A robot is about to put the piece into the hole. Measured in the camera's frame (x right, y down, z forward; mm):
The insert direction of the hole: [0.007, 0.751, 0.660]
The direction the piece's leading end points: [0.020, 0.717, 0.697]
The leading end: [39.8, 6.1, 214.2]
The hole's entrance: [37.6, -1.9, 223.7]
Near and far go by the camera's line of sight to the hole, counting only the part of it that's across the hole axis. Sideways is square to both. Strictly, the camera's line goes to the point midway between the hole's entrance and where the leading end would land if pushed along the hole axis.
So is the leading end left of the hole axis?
no

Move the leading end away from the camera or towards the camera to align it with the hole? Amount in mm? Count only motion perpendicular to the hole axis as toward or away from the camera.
11.6 mm away

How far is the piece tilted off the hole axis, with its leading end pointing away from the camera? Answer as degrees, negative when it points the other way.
3
